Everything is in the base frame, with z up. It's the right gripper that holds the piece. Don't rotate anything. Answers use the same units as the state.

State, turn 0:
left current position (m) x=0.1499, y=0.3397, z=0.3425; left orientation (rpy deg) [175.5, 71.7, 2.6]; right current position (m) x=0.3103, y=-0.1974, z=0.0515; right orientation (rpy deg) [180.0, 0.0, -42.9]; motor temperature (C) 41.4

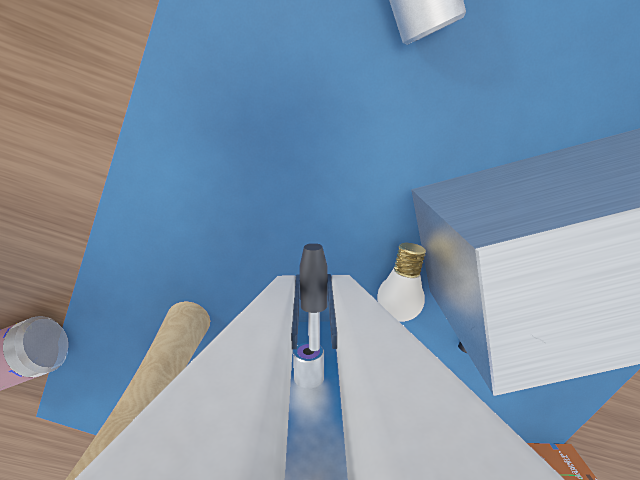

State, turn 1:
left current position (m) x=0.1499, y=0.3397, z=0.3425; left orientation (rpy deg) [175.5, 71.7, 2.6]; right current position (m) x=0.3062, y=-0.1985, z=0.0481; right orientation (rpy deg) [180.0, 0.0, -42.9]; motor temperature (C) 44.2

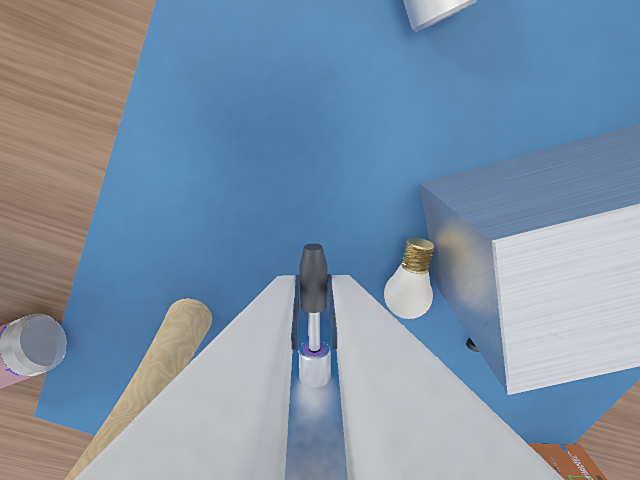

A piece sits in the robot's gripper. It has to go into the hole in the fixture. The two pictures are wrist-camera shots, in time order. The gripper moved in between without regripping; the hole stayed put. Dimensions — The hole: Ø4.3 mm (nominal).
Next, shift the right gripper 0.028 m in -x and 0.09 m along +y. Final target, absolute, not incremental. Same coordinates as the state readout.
x=0.2782, y=-0.1085, z=0.0481
